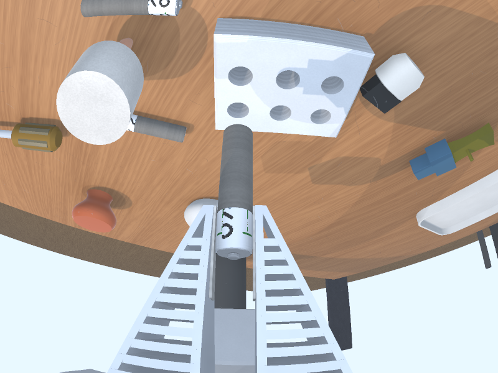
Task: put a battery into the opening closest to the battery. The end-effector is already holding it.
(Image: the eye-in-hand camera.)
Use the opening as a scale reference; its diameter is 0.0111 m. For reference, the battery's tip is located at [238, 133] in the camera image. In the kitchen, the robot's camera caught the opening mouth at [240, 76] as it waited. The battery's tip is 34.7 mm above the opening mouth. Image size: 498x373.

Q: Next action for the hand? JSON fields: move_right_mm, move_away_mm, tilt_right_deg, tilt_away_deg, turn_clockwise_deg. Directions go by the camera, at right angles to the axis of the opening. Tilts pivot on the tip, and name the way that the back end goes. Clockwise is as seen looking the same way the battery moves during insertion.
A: {"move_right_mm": 0.0, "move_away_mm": 0.1, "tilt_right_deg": 0, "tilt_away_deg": 0, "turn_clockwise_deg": 0}

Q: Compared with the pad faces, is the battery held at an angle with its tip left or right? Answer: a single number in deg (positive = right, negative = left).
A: 0
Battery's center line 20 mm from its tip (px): [236, 180]
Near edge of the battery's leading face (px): [238, 123]
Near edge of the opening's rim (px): [240, 66]
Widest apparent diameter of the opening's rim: 25 px
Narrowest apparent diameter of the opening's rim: 19 px
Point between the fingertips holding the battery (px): [234, 209]
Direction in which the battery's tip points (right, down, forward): [0.01, -0.87, 0.50]
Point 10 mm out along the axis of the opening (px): [239, 90]
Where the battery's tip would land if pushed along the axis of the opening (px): [240, 76]
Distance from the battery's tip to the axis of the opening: 0.1 mm
